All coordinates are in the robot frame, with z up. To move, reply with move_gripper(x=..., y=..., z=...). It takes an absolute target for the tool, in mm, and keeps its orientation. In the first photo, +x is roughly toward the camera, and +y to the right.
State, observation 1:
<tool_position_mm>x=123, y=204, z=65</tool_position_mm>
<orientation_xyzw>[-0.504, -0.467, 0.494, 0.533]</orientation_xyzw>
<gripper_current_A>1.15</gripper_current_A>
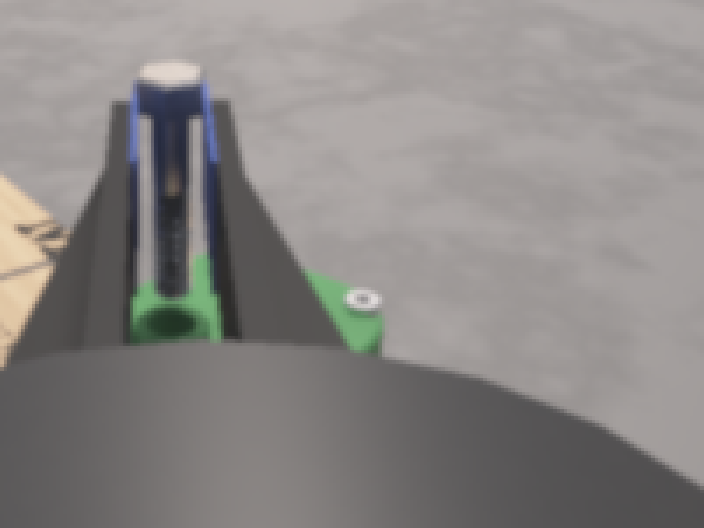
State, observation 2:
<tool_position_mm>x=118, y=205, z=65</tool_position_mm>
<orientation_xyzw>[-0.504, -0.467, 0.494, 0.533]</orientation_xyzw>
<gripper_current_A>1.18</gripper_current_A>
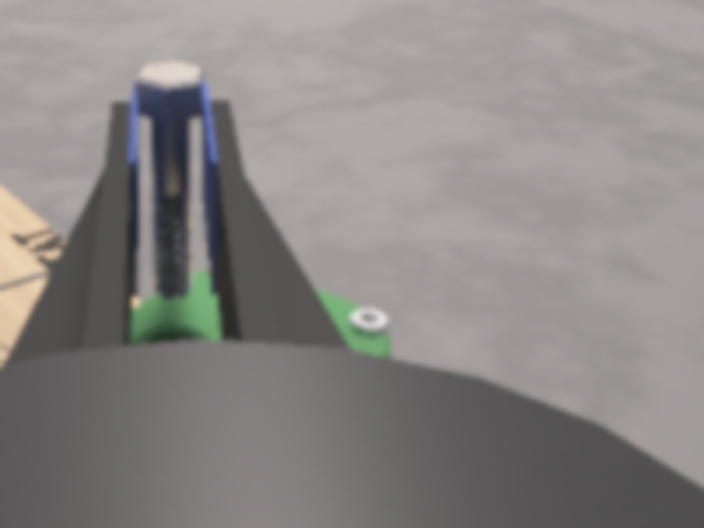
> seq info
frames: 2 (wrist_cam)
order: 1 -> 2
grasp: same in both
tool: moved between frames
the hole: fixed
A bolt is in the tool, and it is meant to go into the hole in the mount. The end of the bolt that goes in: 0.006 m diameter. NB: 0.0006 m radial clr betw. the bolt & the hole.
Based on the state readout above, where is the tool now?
x=118, y=205, z=65
